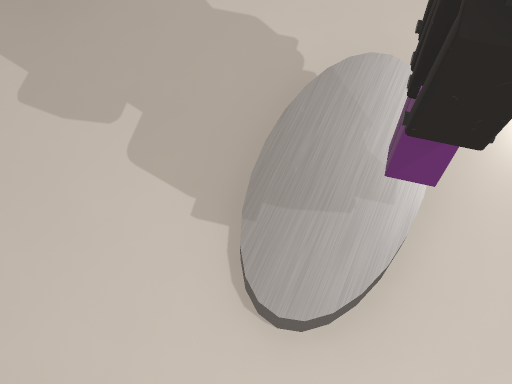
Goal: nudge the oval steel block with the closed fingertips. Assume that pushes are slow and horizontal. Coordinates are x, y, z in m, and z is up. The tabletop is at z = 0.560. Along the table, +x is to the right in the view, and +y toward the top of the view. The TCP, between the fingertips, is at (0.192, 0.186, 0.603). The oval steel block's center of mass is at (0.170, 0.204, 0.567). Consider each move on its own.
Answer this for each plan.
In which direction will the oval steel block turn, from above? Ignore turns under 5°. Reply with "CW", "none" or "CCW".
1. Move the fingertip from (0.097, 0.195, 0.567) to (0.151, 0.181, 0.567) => CCW
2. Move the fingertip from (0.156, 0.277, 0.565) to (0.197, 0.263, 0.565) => CW
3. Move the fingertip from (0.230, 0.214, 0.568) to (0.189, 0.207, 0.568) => none
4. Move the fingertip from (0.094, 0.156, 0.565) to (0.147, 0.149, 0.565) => CCW
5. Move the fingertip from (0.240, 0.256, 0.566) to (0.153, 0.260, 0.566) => CCW
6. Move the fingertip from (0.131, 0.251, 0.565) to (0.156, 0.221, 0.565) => none
